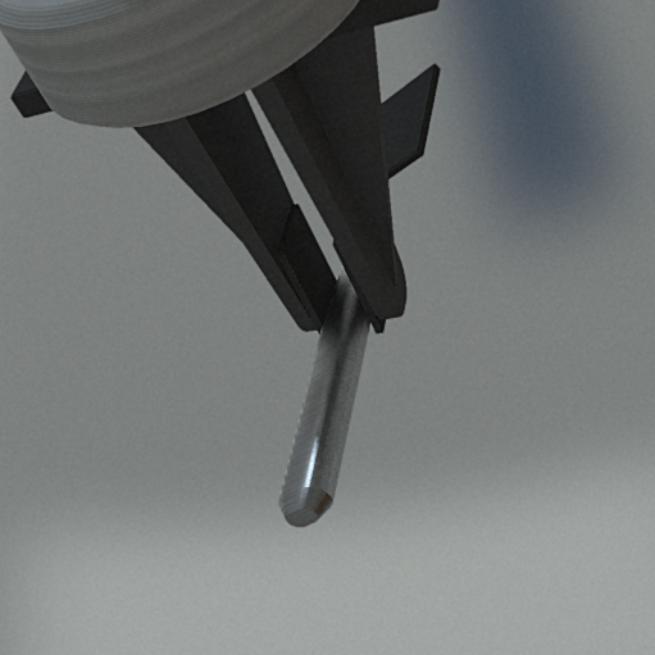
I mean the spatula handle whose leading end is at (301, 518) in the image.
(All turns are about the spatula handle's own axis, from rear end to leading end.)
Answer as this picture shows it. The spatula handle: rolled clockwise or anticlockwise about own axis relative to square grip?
anticlockwise
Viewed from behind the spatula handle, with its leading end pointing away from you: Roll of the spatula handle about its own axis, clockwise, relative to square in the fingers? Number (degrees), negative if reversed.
24
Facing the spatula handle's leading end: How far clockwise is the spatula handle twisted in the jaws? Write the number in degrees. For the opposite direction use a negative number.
-24
